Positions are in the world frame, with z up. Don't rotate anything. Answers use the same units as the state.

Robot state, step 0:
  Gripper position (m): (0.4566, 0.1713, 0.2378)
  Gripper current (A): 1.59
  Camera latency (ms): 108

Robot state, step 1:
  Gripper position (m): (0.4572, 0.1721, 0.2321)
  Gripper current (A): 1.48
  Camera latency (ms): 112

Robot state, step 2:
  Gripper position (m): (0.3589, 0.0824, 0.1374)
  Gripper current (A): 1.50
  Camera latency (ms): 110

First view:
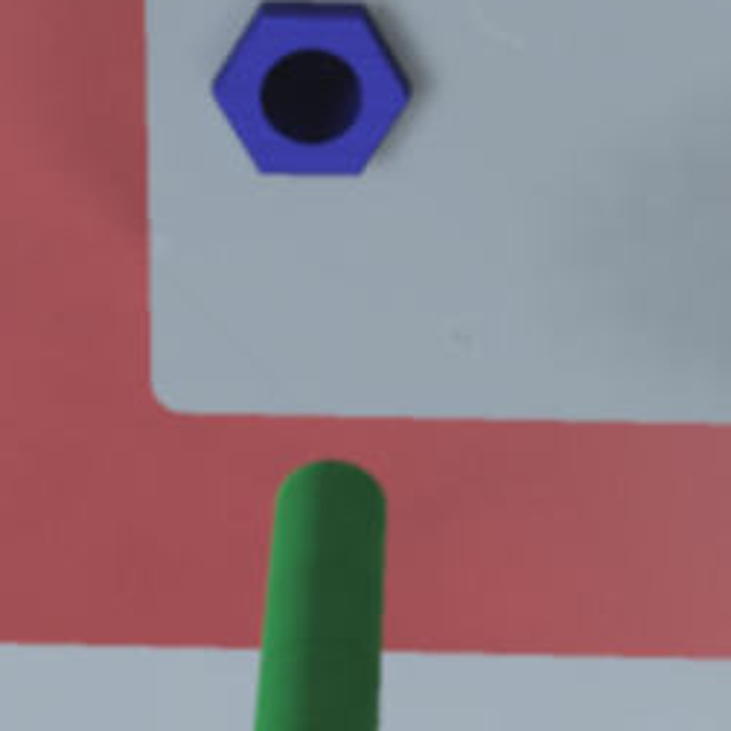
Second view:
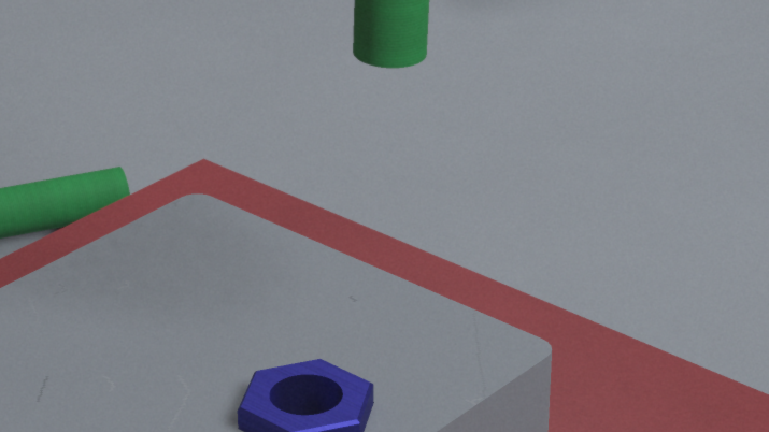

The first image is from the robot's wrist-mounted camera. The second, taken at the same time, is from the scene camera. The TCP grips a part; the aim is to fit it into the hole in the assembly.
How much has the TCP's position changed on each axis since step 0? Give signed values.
(-0.0977, -0.0889, -0.1004)
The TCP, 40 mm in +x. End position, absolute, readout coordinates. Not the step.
(0.3989, 0.0824, 0.1374)
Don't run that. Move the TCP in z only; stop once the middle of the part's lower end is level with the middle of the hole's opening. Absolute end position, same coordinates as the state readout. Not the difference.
(0.3589, 0.0824, 0.0987)
